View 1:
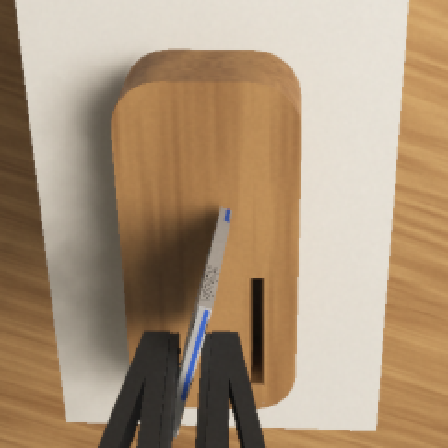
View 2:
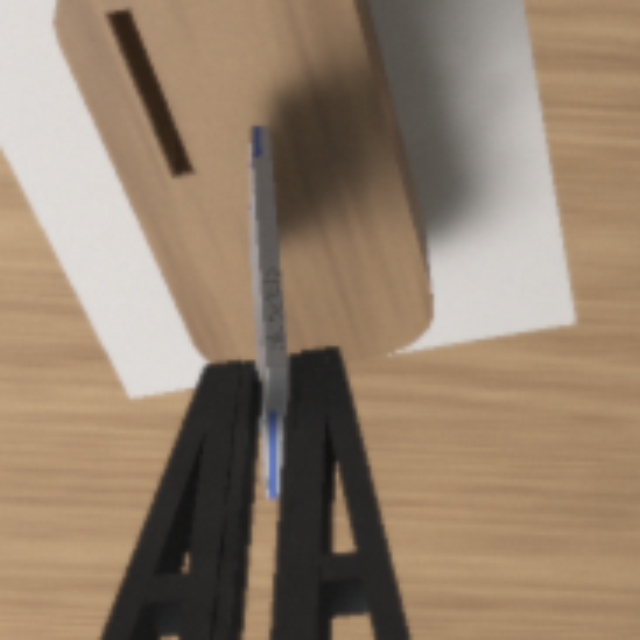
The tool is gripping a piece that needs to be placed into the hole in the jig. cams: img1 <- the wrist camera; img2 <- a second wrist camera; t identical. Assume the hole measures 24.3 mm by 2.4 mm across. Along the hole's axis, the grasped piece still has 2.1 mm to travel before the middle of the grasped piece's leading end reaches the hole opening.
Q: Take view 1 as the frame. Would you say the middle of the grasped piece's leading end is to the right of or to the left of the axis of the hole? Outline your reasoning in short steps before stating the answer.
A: Leading end at (210, 267), hole at (256, 334)
Gap along the axis ≈ 2.1 mm
Pushed straight in, it lands at (211, 260)
Its miss has a component of 51.0 px left
Scale that way ≈ 5.52 px/mm
Offset = 51.0 / 5.52 = 9.2 mm
=> left
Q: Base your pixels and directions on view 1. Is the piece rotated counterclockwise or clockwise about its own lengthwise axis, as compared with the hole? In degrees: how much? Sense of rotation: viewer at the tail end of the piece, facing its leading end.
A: 14 degrees clockwise
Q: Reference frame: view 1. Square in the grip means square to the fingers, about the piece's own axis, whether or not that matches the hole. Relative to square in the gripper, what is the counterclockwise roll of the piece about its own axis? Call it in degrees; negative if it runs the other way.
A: -14
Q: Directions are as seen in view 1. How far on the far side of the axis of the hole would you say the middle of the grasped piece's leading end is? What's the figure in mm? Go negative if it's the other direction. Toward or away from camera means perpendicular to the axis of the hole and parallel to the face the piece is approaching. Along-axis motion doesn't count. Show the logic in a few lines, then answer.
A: View 1: leading end at (210, 267), hole at (256, 334)
View 2: leading end at (259, 198), hole at (153, 97)
Let g be the gap along the axis, d the offset away from view 1's camera, and s the offset to the right in view 1
s ≈ -9.2 mm
In view 1 it looks -11.1 mm out along the axis: 0.61 g + 0.79 d + 0.03 s = -11.1
In view 2 it looks 10.5 mm out along the axis: 0.66 g - 0.72 d + 0.2 s = 10.5
Solving: g = 2.0 mm, d = -15.3 mm
=> -15.3
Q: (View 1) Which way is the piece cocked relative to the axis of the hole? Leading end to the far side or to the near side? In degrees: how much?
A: 4 degrees to the far side
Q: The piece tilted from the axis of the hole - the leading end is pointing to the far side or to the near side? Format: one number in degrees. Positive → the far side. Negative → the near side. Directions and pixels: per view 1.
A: 4
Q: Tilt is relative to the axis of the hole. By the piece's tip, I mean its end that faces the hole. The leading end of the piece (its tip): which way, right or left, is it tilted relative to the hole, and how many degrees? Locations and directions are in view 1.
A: Right, 2°
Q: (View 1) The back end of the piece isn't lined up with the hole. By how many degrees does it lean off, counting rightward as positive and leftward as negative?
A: -2°
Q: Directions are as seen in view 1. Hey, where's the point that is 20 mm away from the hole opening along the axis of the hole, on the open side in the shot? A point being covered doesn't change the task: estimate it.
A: (252, 407)
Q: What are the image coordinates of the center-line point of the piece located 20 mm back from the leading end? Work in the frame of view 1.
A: (196, 329)
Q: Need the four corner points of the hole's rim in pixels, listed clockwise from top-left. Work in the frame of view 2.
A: (107, 14), (129, 10), (194, 173), (174, 177)
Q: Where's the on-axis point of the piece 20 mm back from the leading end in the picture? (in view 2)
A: (269, 339)
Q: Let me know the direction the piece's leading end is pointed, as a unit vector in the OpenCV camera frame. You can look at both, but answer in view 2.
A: [-0.09, -0.72, 0.69]
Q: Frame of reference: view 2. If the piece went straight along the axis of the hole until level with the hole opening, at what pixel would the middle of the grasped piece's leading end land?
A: (259, 185)
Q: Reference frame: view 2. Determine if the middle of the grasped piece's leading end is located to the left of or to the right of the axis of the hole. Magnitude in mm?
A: 12.2 mm right
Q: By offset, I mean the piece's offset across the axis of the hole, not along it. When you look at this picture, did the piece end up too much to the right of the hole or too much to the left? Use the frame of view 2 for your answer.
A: right
